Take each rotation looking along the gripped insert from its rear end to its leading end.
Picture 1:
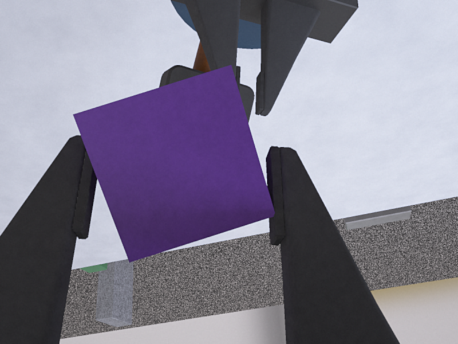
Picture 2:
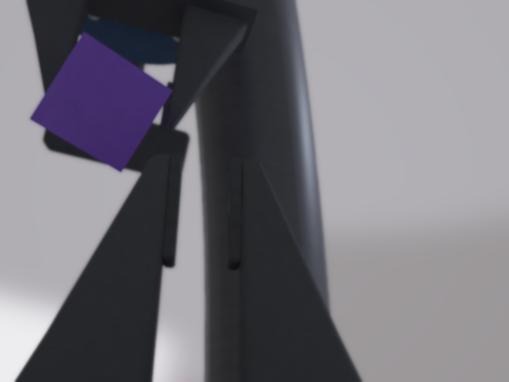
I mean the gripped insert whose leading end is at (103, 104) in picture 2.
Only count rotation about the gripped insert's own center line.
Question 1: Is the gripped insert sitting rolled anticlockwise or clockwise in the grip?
anticlockwise

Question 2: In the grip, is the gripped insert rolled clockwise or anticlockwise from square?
anticlockwise
